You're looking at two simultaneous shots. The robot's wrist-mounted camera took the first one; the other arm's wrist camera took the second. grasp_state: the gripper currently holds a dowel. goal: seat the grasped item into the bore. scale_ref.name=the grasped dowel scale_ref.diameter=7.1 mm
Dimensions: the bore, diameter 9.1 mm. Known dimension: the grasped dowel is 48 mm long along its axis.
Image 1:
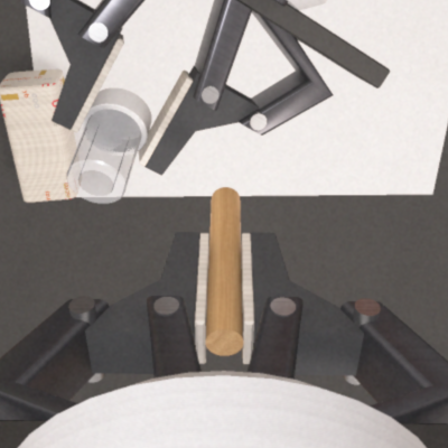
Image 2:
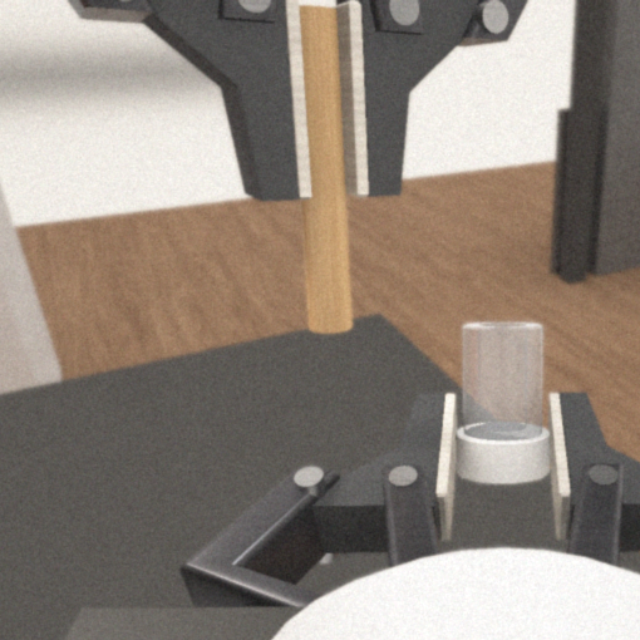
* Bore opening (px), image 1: (95, 183)
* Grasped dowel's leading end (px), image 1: (225, 198)
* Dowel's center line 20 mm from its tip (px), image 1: (225, 249)
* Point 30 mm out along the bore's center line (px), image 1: (62, 278)
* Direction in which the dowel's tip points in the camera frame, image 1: [0.00, -0.57, 0.82]
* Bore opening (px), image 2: (502, 324)
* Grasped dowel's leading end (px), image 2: (330, 326)
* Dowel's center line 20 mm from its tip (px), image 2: (323, 205)
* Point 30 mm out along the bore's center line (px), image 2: (502, 162)
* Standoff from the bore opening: 0.9 mm
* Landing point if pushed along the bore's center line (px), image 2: (331, 332)
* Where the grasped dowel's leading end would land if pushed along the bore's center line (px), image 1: (226, 196)
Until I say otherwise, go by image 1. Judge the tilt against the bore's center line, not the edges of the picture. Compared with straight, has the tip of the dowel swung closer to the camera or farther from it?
farther
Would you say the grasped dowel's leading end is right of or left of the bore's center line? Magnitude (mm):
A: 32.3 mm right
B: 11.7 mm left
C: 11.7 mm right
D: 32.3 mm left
A
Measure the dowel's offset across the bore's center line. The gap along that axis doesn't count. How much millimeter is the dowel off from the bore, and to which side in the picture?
32.3 mm to the right
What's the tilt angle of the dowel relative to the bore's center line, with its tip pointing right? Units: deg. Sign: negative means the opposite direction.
-2.4
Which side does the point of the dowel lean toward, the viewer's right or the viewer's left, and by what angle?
The viewer's left, 2.4°
